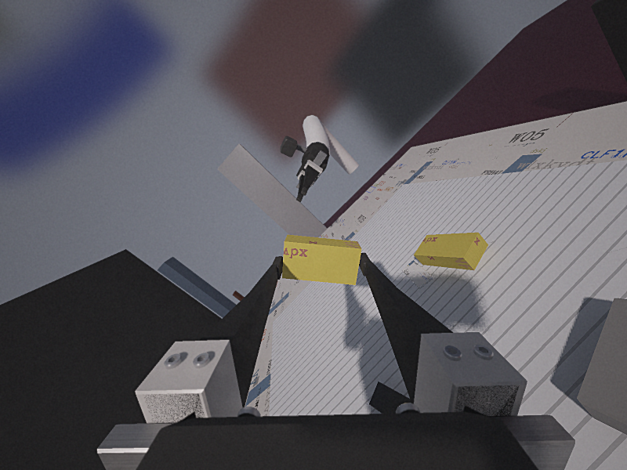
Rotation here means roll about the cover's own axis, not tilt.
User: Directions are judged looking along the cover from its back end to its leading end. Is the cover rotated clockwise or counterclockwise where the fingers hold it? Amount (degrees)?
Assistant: 8° clockwise
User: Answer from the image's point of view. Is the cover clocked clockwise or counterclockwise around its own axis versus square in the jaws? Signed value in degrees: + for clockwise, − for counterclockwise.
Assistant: +8
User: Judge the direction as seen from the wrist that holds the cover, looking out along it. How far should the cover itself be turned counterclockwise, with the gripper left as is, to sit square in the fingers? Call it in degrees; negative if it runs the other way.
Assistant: +8
